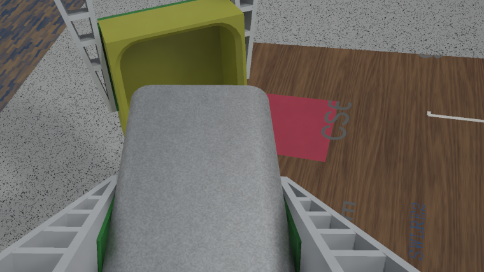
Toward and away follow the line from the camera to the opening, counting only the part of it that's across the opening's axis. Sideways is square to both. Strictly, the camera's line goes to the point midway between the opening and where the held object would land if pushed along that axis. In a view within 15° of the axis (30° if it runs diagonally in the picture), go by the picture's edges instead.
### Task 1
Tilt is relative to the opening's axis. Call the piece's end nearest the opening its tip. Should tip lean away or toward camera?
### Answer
away
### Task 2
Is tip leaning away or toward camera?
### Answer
toward
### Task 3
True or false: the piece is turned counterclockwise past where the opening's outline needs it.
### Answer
False
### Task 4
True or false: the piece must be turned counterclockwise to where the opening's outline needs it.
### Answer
True
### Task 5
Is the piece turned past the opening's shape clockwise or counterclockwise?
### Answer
clockwise
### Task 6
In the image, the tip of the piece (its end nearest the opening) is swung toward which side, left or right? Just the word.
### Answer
right
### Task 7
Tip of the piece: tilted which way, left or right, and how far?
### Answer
20.3° to the right
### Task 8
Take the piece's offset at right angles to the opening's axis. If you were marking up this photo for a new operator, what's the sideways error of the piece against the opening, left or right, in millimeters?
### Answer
Left, 3.0 mm
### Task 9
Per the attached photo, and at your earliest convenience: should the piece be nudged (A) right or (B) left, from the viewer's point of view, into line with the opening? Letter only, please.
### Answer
A
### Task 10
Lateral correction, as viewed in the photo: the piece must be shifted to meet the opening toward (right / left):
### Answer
Right
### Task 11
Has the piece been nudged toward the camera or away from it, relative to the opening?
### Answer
Toward it
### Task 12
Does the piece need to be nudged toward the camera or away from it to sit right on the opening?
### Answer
Away from it
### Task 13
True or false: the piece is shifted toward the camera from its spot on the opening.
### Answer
True
